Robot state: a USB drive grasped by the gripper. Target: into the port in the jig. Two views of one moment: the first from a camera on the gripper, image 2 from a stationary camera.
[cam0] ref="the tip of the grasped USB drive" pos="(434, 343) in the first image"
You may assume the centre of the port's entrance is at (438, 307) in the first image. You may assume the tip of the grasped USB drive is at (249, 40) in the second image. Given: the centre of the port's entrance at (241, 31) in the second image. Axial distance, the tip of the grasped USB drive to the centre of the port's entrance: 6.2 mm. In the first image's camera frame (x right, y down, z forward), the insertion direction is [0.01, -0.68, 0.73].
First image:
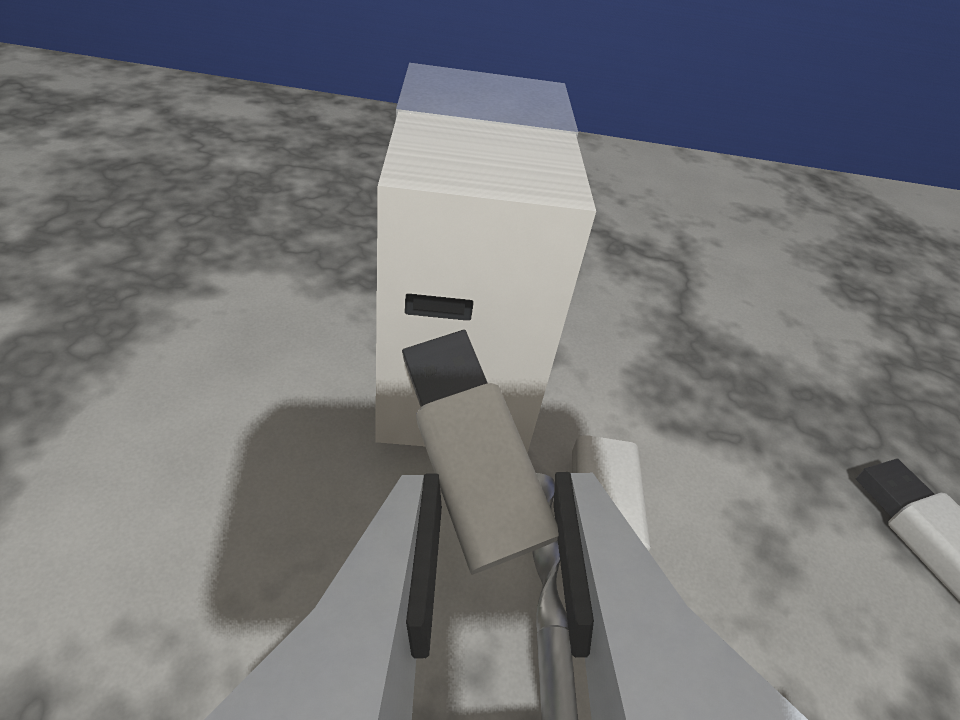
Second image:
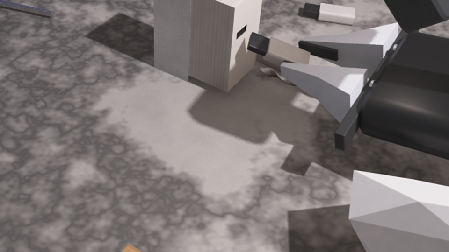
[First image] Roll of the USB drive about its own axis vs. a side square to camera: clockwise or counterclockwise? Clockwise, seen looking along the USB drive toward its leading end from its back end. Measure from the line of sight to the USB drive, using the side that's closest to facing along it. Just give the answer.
Clockwise

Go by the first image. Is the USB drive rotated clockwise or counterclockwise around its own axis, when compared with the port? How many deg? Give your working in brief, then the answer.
Across its leading end, its midline runs from (402, 354) to (465, 333)
Matched to the port, that would run from (402, 351) to (464, 336)
So it's rolled about 9° counterclockwise
Answer: 9° counterclockwise

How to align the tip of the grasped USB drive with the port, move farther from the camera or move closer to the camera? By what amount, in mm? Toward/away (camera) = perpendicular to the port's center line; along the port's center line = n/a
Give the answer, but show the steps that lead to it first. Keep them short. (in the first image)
The first image: leading end at (434, 343), port at (438, 307)
The second image: leading end at (249, 40), port at (241, 31)
Let g be the gap along the axis, d the offset away from the first image's camera, and s the offset to the right in the first image
s ≈ -0.3 mm
In the first image it looks 6.6 mm out along the axis: 0.62 g + 0.79 d = 6.6
In the second image it looks 6.4 mm out along the axis: 0.92 g + 0.23 d + 0.31 s = 6.4
Solving: g = 6.2 mm, d = 3.5 mm
Answer: 3.5 mm closer

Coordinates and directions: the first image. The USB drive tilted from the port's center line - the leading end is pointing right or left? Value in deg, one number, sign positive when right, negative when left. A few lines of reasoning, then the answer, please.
Leading end at (434, 343)
30 mm back along its center line: (494, 500)
If it were straight, that would be at (421, 481)
The difference has a component of 78.9 px right
At about 6.52 px/mm, that's 78.9 / 6.52 = 12.1 mm
Its back end leans asin(12.1 / 30) = 24° that way, so its leading end points left
Answer: -24

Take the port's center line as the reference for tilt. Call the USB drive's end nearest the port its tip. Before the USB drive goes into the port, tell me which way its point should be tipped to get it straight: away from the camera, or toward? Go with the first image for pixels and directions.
Away
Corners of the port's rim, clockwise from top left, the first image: (405, 293), (474, 300), (470, 321), (404, 314)
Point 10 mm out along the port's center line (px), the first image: (435, 343)
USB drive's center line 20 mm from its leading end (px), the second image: (278, 52)
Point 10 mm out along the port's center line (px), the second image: (255, 37)
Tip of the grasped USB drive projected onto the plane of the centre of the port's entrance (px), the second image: (240, 37)
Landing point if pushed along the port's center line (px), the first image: (436, 322)
